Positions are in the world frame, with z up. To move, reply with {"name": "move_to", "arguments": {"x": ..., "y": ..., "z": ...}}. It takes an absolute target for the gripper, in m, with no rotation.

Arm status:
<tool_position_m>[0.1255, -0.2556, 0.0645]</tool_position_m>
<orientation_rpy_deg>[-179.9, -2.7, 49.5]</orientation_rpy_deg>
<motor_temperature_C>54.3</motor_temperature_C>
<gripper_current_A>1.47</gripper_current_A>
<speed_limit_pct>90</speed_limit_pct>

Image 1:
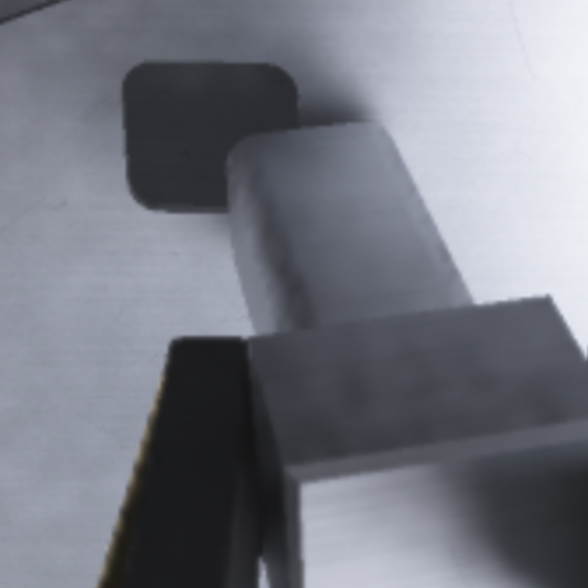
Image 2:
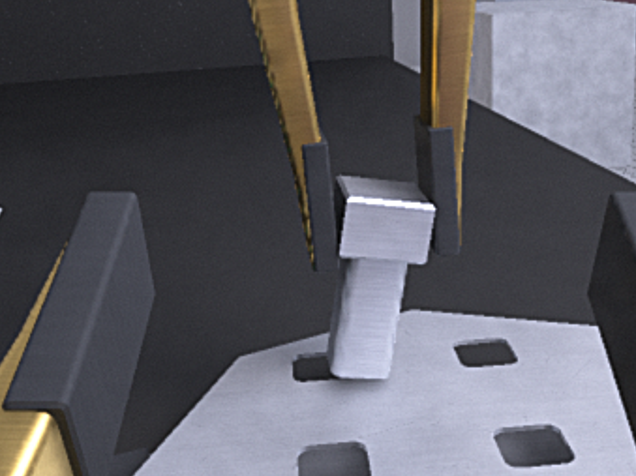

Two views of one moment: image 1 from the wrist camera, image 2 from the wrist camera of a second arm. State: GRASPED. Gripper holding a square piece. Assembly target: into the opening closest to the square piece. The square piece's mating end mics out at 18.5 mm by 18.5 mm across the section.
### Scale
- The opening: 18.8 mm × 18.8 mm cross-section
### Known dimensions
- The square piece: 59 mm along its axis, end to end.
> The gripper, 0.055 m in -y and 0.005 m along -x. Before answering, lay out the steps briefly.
Now at [0.1255, -0.2556, 0.0645]
Move by [-0.0050, -0.0550, 0.0000]
x: 0.1255 - 0.0050 = 0.1205
y: -0.2556 - 0.0550 = -0.3106
z: 0.0645 + 0.0000 = 0.0645
Final answer: {"name": "move_to", "arguments": {"x": 0.1205, "y": -0.3106, "z": 0.0645}}
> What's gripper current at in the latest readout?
1.47 A
